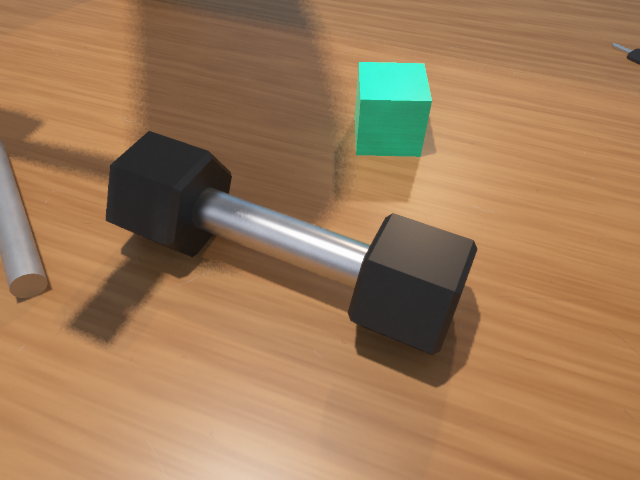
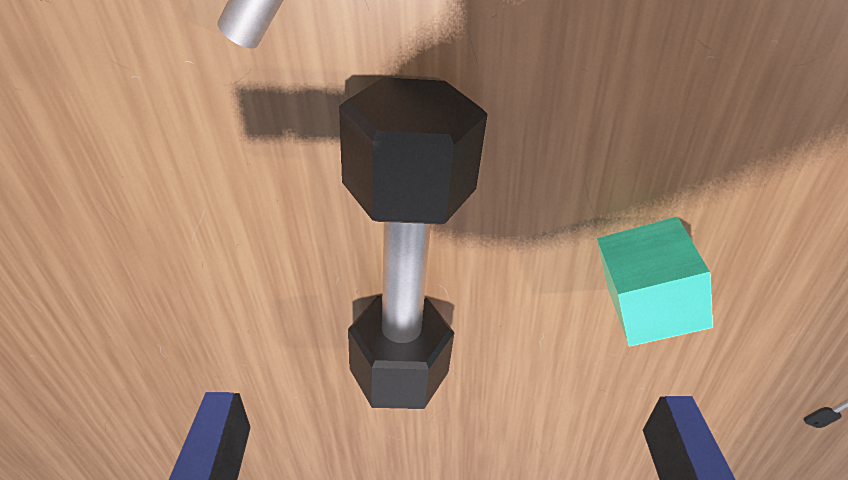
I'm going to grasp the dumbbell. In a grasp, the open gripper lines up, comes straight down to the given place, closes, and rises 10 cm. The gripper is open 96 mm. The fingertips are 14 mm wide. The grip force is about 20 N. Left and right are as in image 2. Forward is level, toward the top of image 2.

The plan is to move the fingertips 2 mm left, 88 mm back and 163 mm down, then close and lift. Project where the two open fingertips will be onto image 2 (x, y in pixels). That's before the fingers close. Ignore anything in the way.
(343, 242) and (513, 245)

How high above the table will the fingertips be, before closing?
10 mm

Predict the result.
It's held firmly, and lifts cleanly.
